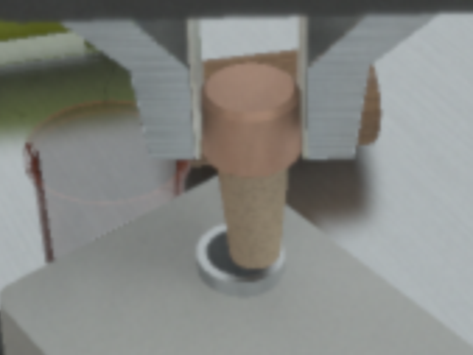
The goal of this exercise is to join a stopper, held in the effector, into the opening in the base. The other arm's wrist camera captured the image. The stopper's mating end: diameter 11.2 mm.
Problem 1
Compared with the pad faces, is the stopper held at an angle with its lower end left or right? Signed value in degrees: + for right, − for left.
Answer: 0
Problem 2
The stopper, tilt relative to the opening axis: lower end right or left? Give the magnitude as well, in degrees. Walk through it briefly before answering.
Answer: Lower end at (255, 251)
30 mm back along its center line: (250, 105)
If it were straight, that would be at (258, 107)
The difference has a component of 8.5 px left
At about 6.43 px/mm, that's 8.5 / 6.43 = 1.3 mm
Its top leans asin(1.3 / 30) = 2° that way, so its lower end points right
Answer: 2° right
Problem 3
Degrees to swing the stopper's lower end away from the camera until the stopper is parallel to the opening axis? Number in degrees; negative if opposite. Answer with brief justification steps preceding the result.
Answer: If it were straight, the stopper would be seen about 47° from end-on
It's seen about 49° from end-on
Its top leans 49 - 47 = 2° away from the camera, so its lower end points toward the camera
Answer: 2
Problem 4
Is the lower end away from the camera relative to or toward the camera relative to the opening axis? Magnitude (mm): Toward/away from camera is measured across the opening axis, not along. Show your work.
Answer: Lower end at (255, 251), opening at (240, 251)
Gap along the axis ≈ 3.2 mm
Pushed straight in, it lands at (254, 265)
Its miss has a component of 13.3 px toward the camera
Scale that way ≈ 4.06 px/mm
Offset = 13.3 / 4.06 = 3.3 mm
Answer: 3.3 mm toward
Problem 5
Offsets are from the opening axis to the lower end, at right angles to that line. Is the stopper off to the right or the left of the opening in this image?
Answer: The right
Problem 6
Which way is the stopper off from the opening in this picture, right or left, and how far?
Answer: Right, 2.5 mm
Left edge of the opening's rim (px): (205, 250)
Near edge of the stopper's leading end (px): (254, 268)
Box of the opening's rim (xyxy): [205, 228, 275, 276]
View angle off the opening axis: 47°
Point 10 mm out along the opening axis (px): (241, 207)
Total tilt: 3°
